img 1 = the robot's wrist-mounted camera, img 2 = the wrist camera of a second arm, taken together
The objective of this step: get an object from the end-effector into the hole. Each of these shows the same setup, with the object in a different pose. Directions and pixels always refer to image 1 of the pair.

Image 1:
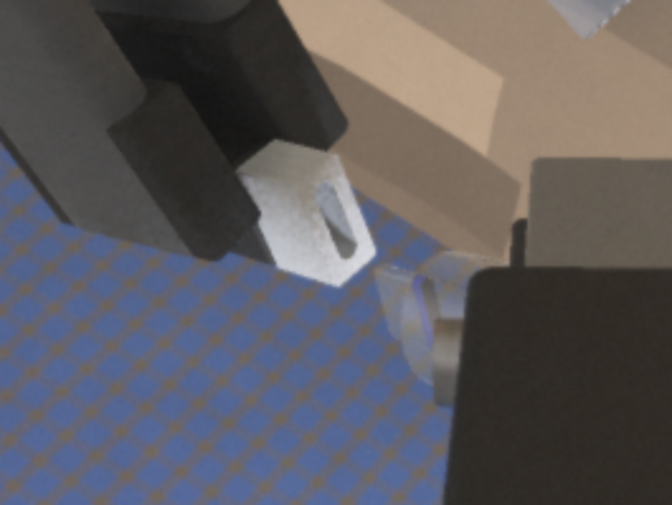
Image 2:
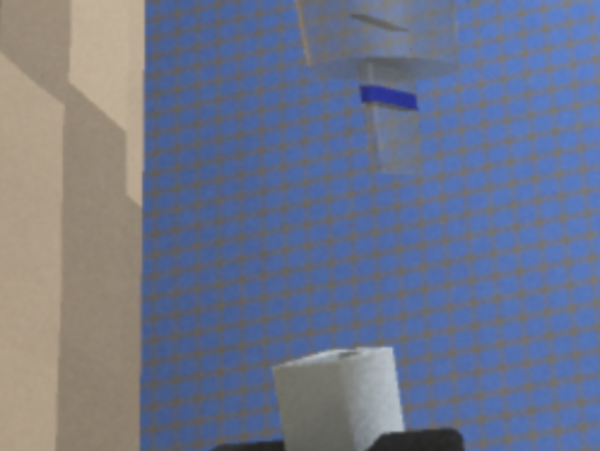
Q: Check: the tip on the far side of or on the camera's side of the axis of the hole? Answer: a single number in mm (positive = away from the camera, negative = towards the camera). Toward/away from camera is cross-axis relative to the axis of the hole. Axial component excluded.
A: -4.5

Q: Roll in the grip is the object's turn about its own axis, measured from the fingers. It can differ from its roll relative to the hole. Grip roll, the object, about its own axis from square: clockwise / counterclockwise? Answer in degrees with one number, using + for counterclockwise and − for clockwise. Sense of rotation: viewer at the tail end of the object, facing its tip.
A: -7

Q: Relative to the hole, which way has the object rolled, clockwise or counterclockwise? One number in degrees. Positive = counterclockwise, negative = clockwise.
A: -7

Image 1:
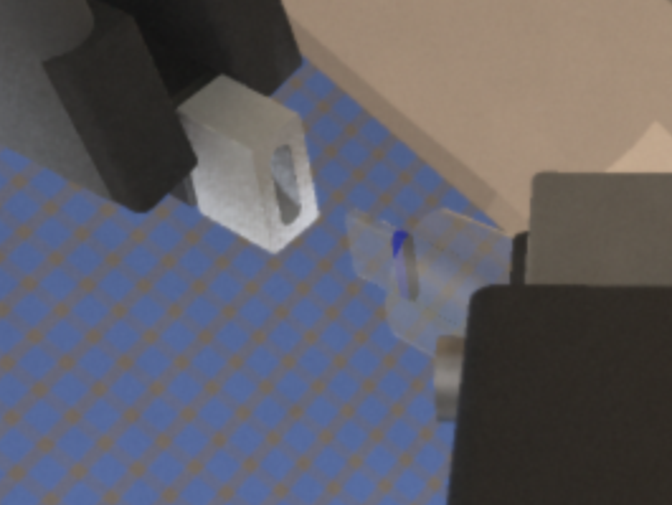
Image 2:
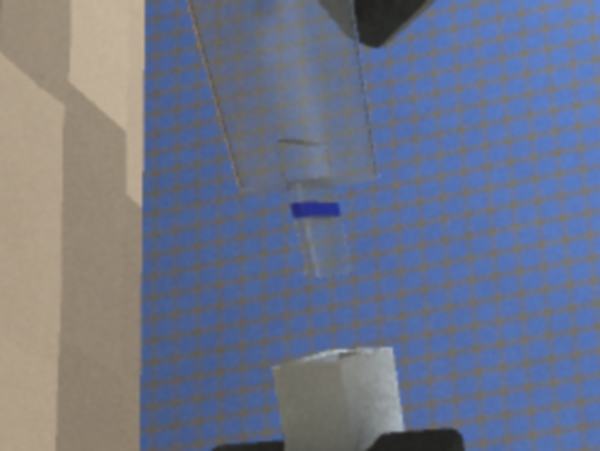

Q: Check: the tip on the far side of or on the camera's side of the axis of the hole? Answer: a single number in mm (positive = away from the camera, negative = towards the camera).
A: 3.3

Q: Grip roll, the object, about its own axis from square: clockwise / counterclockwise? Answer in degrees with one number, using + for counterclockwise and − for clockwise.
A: 0

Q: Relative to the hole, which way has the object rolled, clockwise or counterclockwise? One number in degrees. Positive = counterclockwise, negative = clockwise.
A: 0

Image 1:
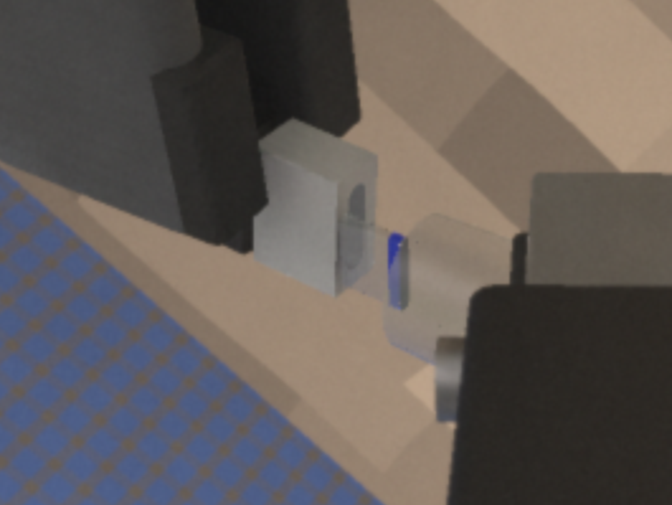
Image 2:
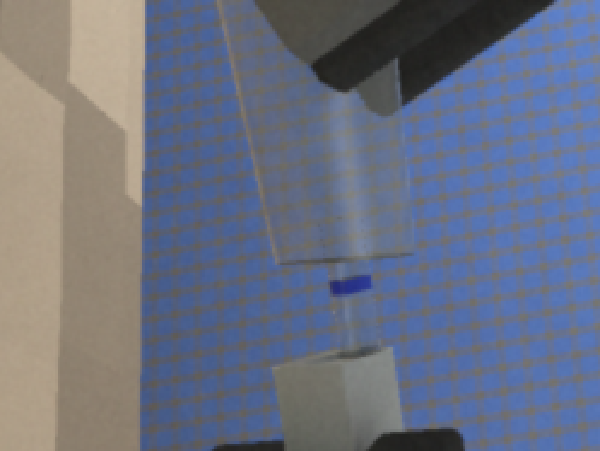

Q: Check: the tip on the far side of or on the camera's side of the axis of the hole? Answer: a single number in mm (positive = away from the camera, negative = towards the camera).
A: -0.7

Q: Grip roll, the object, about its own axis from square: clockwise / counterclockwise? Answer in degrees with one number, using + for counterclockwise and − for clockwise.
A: -8

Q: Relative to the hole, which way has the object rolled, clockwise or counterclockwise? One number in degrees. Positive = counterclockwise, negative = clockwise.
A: 4
